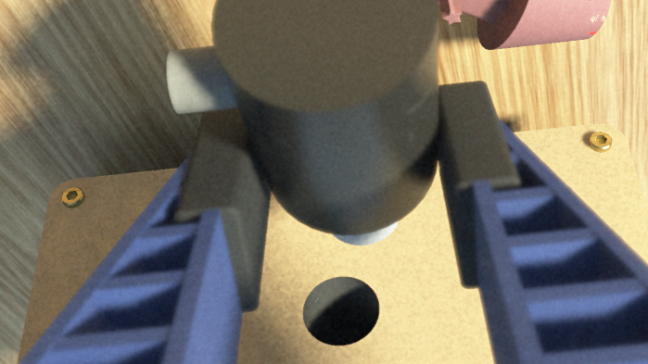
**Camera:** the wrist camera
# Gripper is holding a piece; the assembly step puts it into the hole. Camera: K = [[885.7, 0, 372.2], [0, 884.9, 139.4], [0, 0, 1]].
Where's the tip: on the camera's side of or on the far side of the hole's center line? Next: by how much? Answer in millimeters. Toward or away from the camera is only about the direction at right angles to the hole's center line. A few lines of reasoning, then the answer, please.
Tip at (362, 209), hole at (341, 310)
Gap along the axis ≈ 20.4 mm
Pushed straight in, it lands at (371, 269)
Its miss has a component of 34.2 px away from the camera
Scale that way ≈ 4.61 px/mm
Offset = 34.2 / 4.61 = 7.4 mm
Answer: 7.4 mm to the far side
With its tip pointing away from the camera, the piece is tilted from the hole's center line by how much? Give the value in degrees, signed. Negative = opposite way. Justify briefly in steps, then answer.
If it were straight, the piece would be seen about 35° from end-on
It's seen about 24° from end-on
Its rear end leans 35 - 24 = 11° towards the camera, so its tip points away from the camera
Answer: 11
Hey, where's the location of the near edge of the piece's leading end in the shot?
(369, 244)
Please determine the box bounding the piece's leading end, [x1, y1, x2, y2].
[324, 176, 399, 245]
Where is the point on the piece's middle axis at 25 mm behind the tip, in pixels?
(348, 142)
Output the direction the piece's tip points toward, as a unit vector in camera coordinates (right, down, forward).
[0.07, 0.47, 0.88]
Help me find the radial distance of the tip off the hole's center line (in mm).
10.2
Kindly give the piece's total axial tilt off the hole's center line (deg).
11
